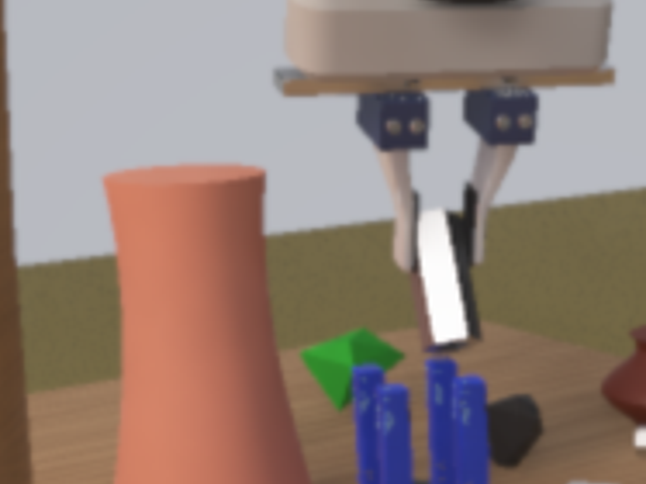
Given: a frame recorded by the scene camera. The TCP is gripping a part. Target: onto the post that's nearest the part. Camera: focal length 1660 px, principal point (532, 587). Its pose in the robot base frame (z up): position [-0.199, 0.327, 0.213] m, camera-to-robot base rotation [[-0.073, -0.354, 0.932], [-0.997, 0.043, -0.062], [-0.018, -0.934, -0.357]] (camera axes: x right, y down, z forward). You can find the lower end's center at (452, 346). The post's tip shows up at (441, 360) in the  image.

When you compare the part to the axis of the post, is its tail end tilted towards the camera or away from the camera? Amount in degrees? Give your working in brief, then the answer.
If it were straight, the part would be seen about 77° from end-on
It's seen about 105° from end-on
Its tail end leans 105 - 77 = 28° away from the camera, so its lower end points towards the camera
Answer: 28° away
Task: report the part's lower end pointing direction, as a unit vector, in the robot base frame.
[-0.46, -0.13, -0.88]
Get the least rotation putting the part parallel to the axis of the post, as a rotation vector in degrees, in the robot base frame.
[8, -27, 0]
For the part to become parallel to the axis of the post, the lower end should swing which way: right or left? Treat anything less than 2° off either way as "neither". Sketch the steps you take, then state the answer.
Lower end at (452, 346)
30 mm back along its center line: (438, 265)
If it were straight, that would be at (449, 261)
The difference has a component of 11.6 px left
At about 2.83 px/mm, that's 11.6 / 2.83 = 4.1 mm
Its tail end leans asin(4.1 / 30) = 8° that way, so its lower end points right
Answer: Left
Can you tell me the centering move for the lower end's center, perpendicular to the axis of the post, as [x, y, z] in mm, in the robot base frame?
[2.5, 4.1, 0.0]
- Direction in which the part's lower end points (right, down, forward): [0.18, 0.98, -0.11]
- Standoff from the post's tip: 5.4 mm
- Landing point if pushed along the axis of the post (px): (453, 361)
